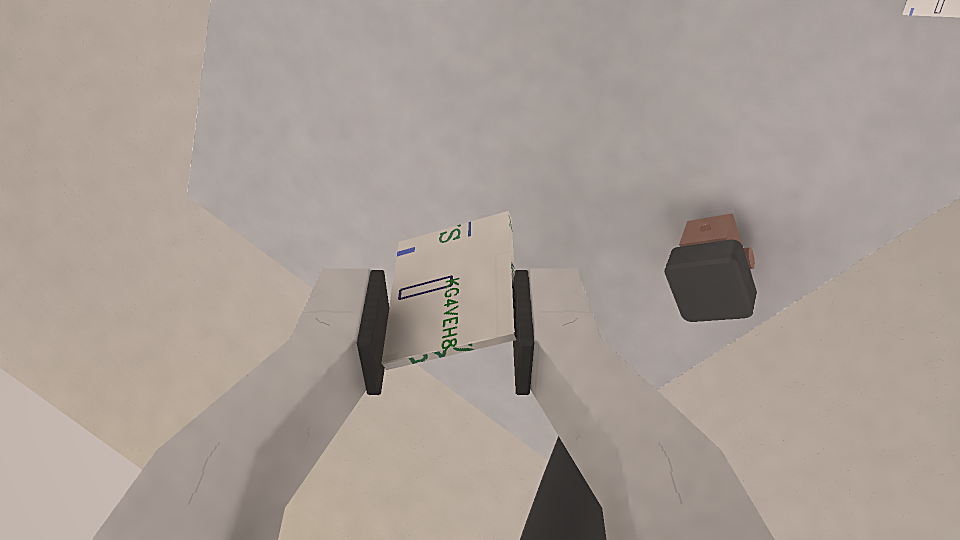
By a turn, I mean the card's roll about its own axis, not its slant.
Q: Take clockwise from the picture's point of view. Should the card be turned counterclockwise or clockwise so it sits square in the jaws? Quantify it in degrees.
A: 20° clockwise
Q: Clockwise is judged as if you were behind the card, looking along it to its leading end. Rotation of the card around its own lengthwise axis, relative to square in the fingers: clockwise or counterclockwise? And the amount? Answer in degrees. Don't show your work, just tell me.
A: 20° counterclockwise
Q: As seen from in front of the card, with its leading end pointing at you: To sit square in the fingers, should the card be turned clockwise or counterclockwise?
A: Counterclockwise
